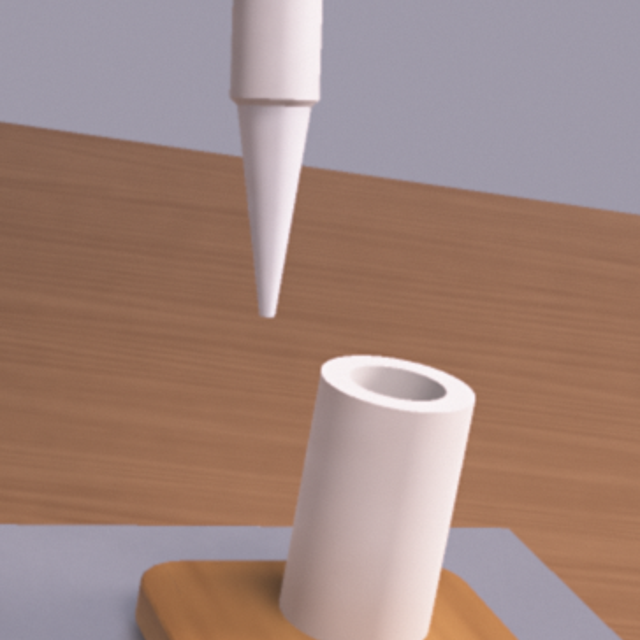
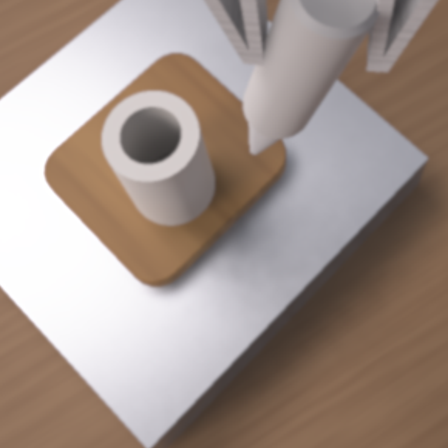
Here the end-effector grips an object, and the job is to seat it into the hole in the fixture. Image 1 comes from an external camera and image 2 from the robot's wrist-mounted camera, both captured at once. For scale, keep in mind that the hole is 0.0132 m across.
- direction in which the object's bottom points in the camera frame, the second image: [-0.19, 0.32, 0.93]
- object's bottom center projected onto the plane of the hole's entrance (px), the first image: (264, 330)
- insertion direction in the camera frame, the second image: [0.00, 0.41, 0.91]
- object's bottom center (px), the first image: (266, 316)
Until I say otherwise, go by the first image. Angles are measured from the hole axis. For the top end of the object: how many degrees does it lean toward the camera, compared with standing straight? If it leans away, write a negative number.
-9.0°
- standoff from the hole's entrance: 2.2 mm
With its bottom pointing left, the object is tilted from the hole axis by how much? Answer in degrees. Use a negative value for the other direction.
-8.3
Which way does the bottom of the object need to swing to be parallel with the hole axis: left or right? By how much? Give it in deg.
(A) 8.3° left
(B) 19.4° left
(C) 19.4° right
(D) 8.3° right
A
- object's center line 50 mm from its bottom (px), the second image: (297, 66)
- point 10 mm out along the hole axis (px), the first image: (411, 311)
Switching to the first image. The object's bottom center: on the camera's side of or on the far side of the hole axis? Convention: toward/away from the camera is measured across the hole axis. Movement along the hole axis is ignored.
far side
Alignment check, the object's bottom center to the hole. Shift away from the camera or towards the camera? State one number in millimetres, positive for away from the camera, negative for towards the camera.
-12.3
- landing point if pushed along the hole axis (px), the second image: (255, 153)
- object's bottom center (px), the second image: (254, 149)
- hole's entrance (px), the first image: (398, 383)
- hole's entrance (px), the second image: (150, 135)
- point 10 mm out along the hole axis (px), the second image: (142, 117)
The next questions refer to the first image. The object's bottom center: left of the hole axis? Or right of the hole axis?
left
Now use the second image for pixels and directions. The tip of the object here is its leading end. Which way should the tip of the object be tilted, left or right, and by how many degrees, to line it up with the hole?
Right, 8.7 degrees
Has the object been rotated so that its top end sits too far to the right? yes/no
yes
